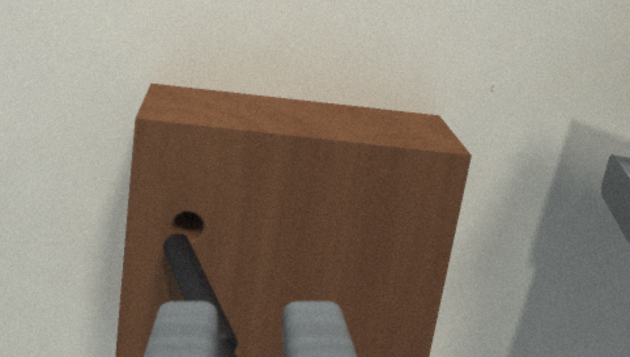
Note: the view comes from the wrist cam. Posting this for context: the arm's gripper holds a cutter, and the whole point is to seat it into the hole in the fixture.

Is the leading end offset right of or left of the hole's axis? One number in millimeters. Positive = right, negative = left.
-1.7
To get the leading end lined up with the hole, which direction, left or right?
Right
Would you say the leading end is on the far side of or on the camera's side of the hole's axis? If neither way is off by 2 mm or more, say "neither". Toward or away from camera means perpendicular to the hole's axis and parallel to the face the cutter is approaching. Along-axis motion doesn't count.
Far side
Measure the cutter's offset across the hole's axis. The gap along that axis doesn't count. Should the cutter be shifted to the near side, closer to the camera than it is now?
Yes
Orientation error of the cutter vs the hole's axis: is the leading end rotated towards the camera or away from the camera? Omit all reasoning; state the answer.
Towards
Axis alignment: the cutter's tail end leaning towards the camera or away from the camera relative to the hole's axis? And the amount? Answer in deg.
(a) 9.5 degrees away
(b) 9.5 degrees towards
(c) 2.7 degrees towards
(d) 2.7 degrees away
d
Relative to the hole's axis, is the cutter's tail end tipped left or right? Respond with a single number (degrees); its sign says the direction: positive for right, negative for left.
21.6
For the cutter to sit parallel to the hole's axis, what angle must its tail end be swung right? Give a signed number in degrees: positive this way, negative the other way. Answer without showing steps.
-21.6
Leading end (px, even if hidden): (175, 243)
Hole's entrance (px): (187, 227)
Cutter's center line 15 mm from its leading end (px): (201, 300)
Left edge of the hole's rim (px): (172, 224)
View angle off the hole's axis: 29.3 degrees
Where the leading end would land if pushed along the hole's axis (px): (176, 238)
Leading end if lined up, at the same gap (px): (187, 232)
